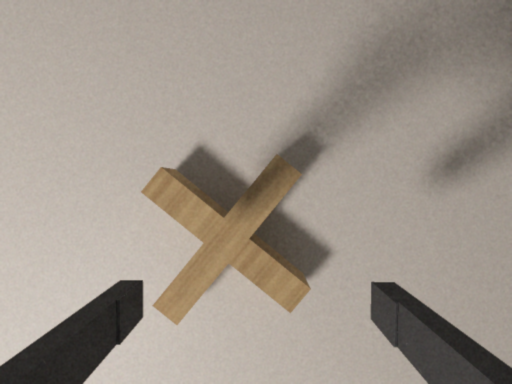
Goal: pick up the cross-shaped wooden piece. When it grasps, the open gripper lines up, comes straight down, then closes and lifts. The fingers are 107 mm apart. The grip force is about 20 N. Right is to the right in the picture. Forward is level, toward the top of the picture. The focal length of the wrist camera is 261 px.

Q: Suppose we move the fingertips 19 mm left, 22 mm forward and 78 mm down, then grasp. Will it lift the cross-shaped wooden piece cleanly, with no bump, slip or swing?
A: Yes
